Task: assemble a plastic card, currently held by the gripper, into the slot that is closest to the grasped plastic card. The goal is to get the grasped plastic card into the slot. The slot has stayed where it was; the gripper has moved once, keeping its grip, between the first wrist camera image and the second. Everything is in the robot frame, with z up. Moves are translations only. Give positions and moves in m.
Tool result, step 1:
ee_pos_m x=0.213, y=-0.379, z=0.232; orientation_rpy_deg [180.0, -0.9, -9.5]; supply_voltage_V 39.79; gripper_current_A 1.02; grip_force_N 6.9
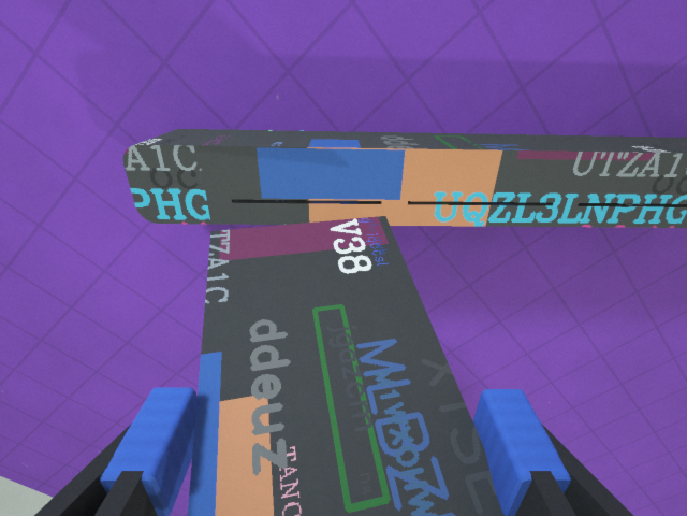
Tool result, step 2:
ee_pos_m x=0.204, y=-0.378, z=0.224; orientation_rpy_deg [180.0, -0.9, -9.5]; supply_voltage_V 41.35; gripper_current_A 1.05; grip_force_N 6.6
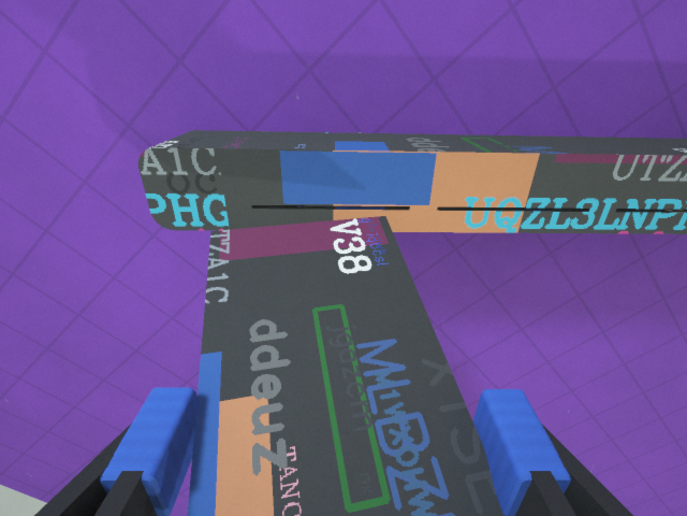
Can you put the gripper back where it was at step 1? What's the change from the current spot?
x=0.009, y=-0.001, z=0.008
